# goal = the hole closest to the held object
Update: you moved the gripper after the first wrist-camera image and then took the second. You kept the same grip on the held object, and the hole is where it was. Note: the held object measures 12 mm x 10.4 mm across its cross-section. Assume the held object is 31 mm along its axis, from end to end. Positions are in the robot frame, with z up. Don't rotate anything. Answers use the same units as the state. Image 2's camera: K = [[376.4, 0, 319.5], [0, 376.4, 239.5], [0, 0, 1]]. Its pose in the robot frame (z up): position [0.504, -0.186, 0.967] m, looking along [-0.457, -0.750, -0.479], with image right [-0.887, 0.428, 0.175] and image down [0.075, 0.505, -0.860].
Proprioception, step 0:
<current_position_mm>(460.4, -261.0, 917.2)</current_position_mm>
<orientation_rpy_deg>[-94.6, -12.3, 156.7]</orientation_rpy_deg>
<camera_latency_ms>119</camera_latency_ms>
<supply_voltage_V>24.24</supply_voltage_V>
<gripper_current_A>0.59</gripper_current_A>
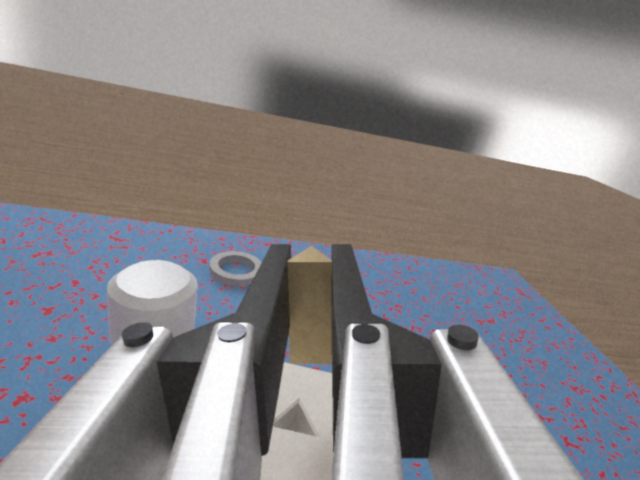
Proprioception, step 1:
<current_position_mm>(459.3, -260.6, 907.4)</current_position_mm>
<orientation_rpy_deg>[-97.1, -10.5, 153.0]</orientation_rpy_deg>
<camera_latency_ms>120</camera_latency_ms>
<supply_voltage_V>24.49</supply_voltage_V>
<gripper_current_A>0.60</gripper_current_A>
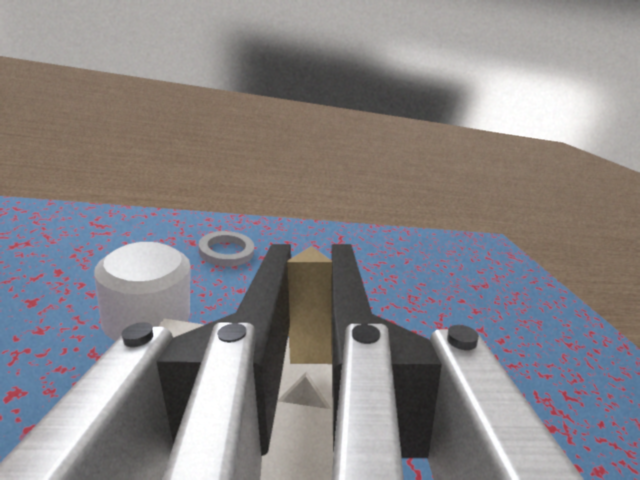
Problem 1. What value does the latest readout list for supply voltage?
24.49 V

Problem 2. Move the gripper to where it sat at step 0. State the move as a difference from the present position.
(1.1, -0.4, 9.8)

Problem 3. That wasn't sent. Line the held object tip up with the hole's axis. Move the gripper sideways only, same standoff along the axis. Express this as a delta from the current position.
(3.6, 5.9, 0.8)
